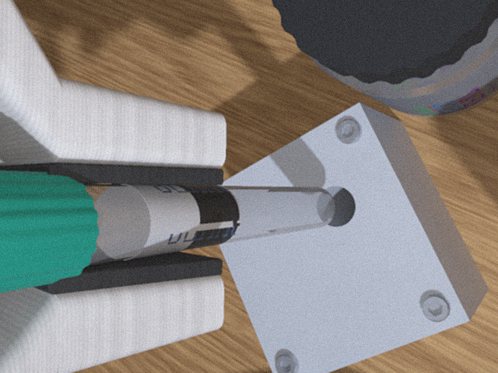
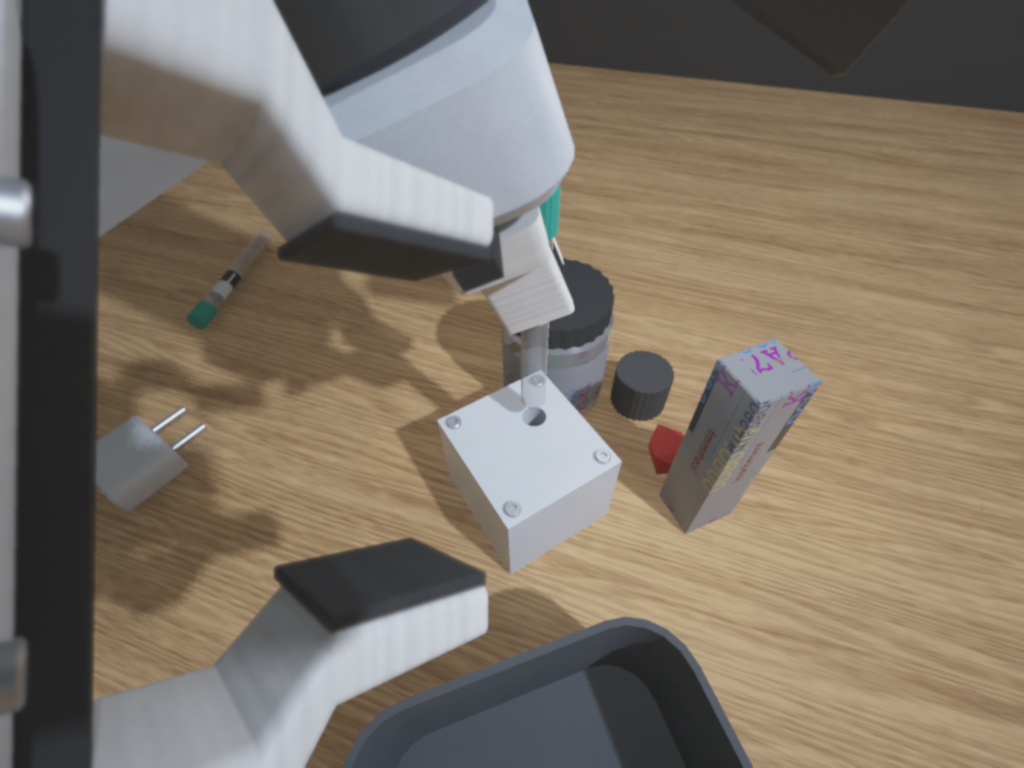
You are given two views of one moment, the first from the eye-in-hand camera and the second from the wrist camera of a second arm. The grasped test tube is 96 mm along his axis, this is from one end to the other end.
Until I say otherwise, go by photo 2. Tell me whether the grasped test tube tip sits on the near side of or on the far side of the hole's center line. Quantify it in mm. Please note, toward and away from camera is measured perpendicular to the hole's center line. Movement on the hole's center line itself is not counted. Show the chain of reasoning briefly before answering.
Photo 2: tip at [533, 400], hole at [534, 416]
Photo 1: tip at [317, 207], hole at [335, 206]
Let g be the gap along the axis, d the offset away from photo 2's camera, and s the offset to the right in photo 2
s ≈ -0.7 mm
In photo 2 it looks 6.8 mm out along the axis: 0.59 g + 0.81 d = 6.8
In photo 1 it looks -0.1 mm across the axis (down is positive): -0.97 d + 0.23 s = -0.1
Solving: g = 11.6 mm, d = -0.1 mm
So: 0.1 mm to the near side
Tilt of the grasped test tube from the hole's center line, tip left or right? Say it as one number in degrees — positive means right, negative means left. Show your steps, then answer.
Tip at [533, 400]
30 mm back along its center line: [534, 351]
If it were straight, that would be at [534, 351]
The difference has a component of 0.0 px left
At about 2.67 px/mm, that's 0.0 / 2.67 = 0.0 mm
Its back end leans asin(0.0 / 30) = 0° that way
So: 0
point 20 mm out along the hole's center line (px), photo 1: [306, 208]
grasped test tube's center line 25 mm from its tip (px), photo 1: [272, 210]
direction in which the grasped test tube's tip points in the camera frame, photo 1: [0.47, 0.01, 0.88]
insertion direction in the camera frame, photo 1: [0.47, 0.01, 0.88]
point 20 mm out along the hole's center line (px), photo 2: [535, 387]
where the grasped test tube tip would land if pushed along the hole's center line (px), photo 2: [532, 416]
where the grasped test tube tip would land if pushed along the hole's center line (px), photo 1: [333, 206]
